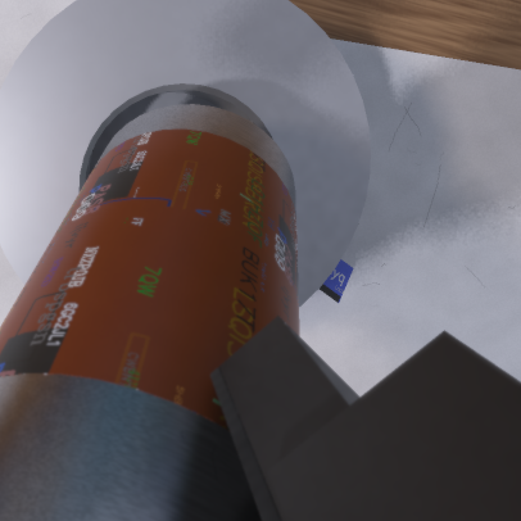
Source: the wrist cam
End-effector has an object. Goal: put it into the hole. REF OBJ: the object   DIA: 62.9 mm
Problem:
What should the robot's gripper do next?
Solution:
Swing the object's back end 15 deg right and 23 deg up in the image, pivoting on its leading end. Then guide it straight in.

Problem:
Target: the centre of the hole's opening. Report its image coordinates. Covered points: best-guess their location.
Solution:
[180, 189]

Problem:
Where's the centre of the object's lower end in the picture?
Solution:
[191, 193]

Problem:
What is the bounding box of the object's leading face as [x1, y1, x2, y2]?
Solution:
[105, 108, 288, 262]

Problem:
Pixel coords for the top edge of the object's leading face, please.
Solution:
[190, 108]

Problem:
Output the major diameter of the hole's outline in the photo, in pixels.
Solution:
194

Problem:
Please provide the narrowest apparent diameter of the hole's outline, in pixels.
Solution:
186

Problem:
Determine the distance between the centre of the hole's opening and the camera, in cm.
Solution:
17.7 cm

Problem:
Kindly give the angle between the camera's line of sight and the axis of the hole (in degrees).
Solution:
12

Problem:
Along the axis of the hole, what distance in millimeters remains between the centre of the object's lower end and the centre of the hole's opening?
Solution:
Hard to tell from nearly end-on: about 6 to 25 mm. A look from the side would settle it.

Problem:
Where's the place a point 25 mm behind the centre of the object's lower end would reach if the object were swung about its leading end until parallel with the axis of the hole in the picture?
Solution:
[206, 209]

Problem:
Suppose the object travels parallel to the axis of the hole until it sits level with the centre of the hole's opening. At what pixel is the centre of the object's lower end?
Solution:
[184, 185]

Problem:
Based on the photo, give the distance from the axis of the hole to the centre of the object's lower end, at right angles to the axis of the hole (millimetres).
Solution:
2.0
